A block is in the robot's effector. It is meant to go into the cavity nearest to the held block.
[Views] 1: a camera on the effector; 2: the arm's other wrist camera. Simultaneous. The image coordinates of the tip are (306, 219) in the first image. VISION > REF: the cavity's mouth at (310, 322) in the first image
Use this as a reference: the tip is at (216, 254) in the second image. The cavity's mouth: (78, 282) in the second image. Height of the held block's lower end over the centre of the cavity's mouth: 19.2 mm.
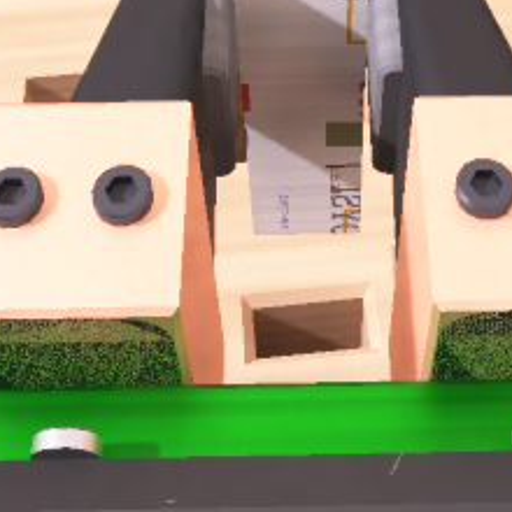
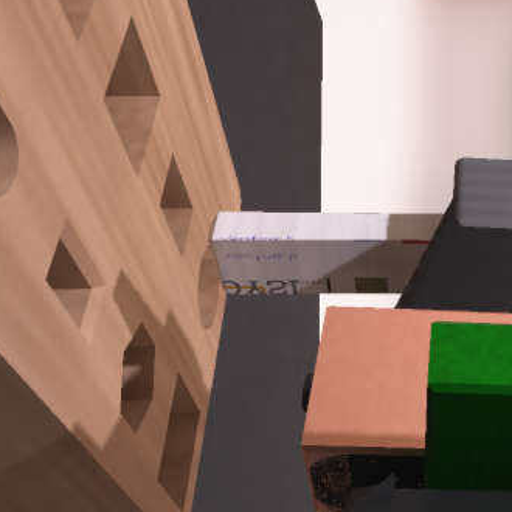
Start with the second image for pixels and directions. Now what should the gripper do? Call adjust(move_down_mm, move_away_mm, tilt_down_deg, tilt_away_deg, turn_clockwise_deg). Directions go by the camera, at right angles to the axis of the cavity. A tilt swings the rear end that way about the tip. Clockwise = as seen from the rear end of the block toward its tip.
adjust(3.8, -2.6, -1, 1, -5)
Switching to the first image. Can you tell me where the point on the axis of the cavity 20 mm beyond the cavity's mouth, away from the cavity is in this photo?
(308, 247)
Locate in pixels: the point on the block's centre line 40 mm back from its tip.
(302, 32)
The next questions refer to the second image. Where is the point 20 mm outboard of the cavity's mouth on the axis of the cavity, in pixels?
(217, 279)
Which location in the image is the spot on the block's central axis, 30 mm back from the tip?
(410, 254)
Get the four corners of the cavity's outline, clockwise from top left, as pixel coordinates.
(67, 231), (101, 288), (89, 331), (52, 276)
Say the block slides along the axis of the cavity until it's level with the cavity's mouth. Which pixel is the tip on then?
(87, 257)
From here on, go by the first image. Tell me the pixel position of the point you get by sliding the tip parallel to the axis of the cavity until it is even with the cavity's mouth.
(308, 292)
